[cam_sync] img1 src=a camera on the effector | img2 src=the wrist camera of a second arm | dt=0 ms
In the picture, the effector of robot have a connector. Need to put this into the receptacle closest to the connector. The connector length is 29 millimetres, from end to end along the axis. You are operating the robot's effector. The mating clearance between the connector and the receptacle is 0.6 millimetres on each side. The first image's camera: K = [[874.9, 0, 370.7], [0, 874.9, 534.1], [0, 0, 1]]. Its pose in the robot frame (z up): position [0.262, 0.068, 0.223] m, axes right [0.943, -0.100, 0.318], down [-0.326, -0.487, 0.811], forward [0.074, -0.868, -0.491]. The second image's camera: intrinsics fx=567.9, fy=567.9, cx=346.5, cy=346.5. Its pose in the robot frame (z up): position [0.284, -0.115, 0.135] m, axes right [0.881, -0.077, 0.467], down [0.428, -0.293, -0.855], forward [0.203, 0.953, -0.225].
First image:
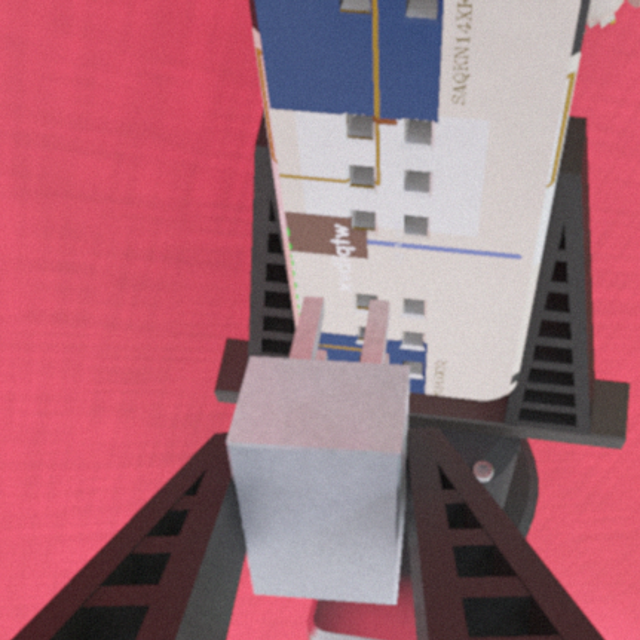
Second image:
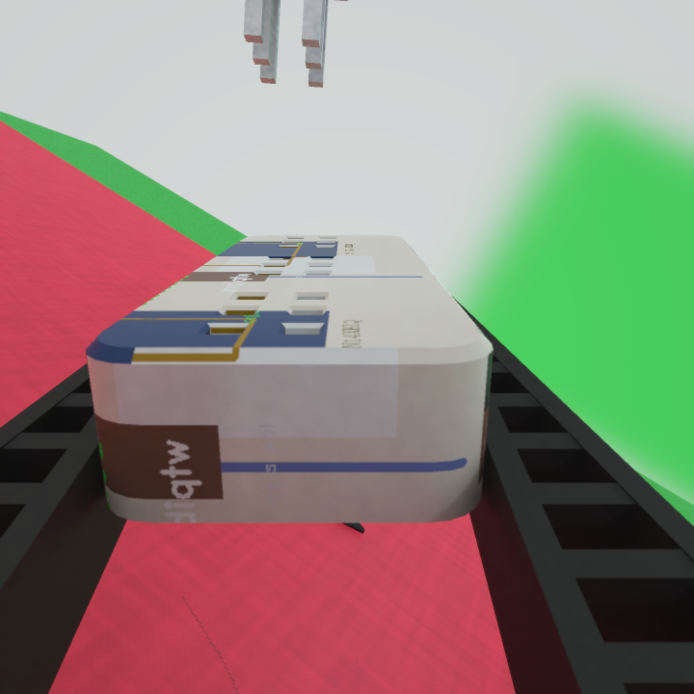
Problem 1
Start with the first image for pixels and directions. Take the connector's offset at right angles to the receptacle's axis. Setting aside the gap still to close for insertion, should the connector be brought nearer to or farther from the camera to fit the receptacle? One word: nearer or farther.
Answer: nearer
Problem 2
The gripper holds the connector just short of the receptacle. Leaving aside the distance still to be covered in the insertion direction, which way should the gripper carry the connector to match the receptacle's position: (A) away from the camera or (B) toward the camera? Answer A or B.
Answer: B
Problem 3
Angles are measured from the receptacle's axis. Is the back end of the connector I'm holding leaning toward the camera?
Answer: Yes.
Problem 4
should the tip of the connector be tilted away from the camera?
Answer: no
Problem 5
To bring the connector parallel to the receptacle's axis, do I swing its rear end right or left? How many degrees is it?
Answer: 2° left
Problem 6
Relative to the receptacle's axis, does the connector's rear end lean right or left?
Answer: Right
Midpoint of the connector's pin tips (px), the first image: (348, 359)
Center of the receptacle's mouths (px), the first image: (388, 181)
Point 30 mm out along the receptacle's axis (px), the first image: (353, 342)
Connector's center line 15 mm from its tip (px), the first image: (334, 440)
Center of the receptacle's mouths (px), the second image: (296, 264)
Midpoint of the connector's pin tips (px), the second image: (287, 63)
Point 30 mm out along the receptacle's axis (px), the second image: (291, 74)
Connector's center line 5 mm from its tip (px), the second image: (289, 29)
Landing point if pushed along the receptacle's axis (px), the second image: (293, 266)
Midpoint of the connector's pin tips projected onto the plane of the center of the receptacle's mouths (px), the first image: (385, 191)
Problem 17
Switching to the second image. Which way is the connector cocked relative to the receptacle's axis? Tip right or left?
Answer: Left
